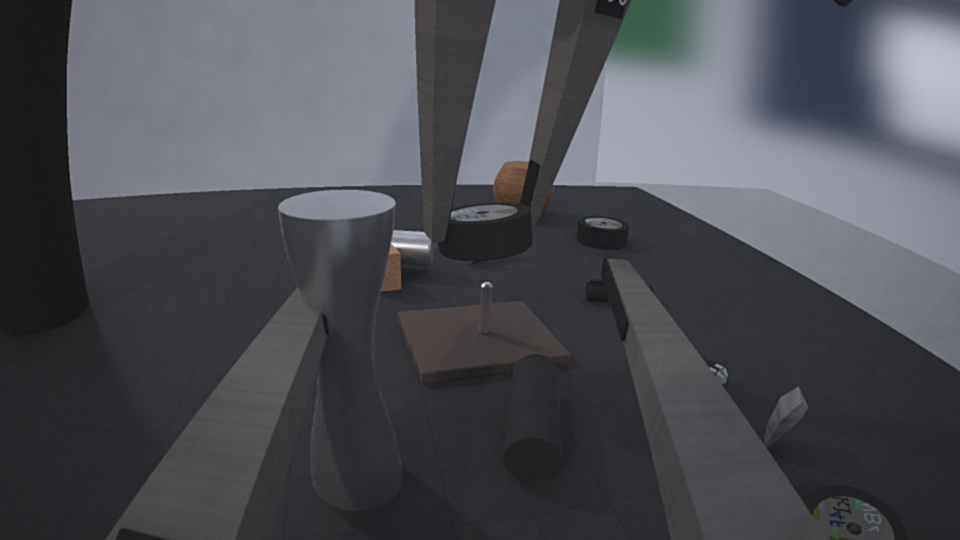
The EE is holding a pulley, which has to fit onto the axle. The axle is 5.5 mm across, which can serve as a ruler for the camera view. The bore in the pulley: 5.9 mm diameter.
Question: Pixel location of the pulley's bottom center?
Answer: (485, 247)
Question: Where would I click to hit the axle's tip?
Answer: (487, 283)
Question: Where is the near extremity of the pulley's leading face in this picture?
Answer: (484, 261)
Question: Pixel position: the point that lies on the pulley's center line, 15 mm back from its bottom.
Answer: (482, 214)
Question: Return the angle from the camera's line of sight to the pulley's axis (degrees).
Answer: 74 deg
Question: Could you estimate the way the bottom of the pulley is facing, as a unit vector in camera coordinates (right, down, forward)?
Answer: [0.08, 0.95, 0.30]
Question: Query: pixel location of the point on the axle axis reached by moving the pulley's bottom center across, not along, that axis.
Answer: (489, 241)
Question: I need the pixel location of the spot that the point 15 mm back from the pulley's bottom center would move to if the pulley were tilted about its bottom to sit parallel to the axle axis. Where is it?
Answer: (487, 214)
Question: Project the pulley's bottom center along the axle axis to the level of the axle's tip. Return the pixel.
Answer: (483, 289)
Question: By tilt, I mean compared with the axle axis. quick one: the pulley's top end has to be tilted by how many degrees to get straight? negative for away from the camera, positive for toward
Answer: +3°
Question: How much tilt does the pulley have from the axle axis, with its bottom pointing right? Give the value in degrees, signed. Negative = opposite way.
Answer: +8
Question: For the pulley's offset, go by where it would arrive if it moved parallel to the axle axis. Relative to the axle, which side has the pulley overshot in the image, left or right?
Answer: Left
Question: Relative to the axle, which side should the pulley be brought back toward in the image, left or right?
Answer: Right
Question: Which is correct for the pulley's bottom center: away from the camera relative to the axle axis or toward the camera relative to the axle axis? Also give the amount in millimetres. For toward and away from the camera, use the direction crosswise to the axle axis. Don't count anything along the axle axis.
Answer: Toward, 7.9 mm
